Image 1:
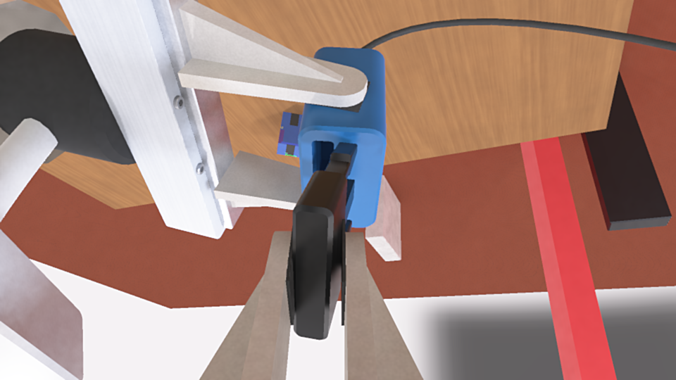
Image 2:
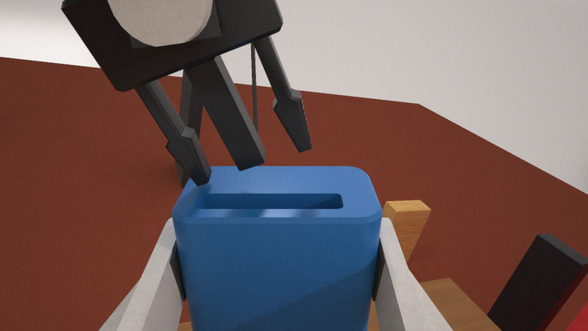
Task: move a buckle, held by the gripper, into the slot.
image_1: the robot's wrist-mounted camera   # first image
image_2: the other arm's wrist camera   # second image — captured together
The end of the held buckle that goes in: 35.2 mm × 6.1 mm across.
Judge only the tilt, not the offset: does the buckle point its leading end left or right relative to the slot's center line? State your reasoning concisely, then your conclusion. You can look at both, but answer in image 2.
Leading end at [253, 161]
30 mm back along its center line: [197, 53]
If it were straight, that would be at [246, 40]
The difference has a component of 48.9 px left
At about 4.62 px/mm, that's 48.9 / 4.62 = 10.6 mm
Its tail end leans asin(10.6 / 30) = 21° that way, so its leading end points right
Answer: right

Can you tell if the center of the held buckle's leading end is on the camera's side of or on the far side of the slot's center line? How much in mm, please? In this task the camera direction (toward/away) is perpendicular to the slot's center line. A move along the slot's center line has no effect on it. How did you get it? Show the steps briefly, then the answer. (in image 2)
Image 2: leading end at [253, 161], slot at [269, 200]
Image 1: leading end at [345, 187], slot at [323, 179]
Let g be the gap along the axis, d the offset away from image 2's camera, and s the offset to the right in image 2
s ≈ -3.5 mm
In image 2 it looks 10.2 mm out along the axis: 0.85 g + 0.53 d + 0.01 s = 10.2
In image 1 it looks 7.6 mm across the axis (right is positive): 0.98 d + 0.19 s = 7.6
Solving: g = 6.8 mm, d = 8.4 mm
Answer: far side, 8.4 mm

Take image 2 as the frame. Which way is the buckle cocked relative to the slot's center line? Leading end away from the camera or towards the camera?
away

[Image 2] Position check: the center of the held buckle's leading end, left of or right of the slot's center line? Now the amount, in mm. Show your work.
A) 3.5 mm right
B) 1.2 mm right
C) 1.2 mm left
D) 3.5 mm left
Leading end at [253, 161], slot at [269, 200]
Gap along the axis ≈ 6.9 mm
Pushed straight in, it lands at [254, 184]
Its miss has a component of 13.7 px left
Scale that way ≈ 3.89 px/mm
Offset = 13.7 / 3.89 = 3.5 mm
Answer: D

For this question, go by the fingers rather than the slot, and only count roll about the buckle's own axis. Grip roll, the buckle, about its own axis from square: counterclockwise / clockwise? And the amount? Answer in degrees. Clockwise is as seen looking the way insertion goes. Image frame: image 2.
clockwise, 2°
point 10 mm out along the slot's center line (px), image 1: [320, 201]
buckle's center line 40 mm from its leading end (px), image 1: [318, 259]
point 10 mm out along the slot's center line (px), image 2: [267, 164]
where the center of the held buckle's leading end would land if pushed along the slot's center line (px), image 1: [346, 172]

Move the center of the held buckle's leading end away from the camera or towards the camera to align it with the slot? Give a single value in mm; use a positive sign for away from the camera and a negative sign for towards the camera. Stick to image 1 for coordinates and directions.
4.8

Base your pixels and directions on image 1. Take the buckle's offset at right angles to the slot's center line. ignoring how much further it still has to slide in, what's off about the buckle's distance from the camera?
it's too close
